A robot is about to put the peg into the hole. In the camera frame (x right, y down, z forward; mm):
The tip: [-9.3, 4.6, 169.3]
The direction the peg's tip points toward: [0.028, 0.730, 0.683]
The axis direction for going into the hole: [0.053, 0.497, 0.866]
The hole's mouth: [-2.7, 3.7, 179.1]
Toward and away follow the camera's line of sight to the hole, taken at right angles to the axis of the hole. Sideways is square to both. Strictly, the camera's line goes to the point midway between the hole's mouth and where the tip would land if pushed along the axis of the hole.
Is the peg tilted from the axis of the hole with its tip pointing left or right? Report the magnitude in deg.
Left, 4°
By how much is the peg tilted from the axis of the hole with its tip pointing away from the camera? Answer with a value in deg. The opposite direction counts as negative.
-17
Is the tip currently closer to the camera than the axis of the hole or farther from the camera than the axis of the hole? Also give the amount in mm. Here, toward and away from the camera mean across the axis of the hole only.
Closer, 4.5 mm
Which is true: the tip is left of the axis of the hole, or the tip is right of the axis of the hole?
Left
